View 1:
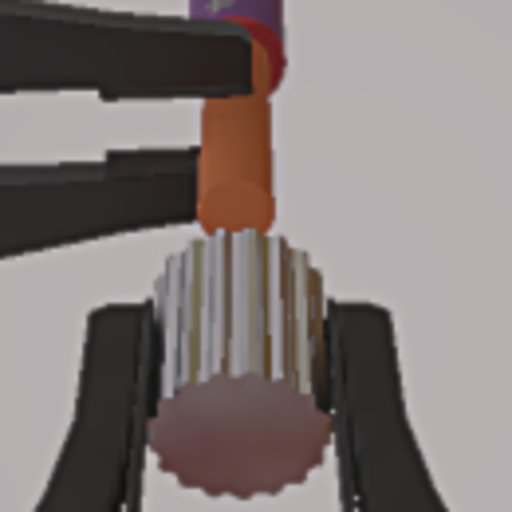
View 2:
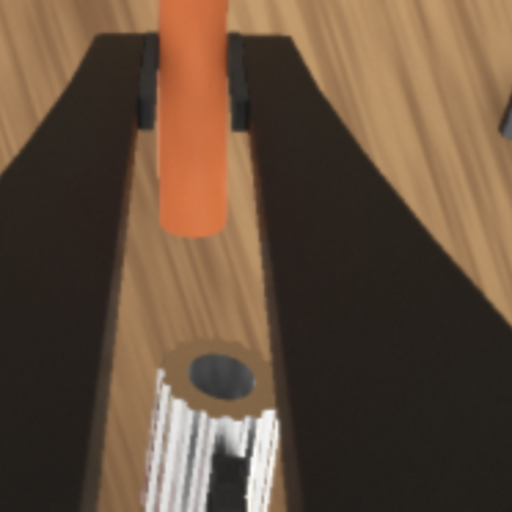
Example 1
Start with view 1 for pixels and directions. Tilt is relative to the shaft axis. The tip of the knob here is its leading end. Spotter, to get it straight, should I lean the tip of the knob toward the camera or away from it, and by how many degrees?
Away from the camera, 7°
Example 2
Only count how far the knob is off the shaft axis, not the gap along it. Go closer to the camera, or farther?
Farther.
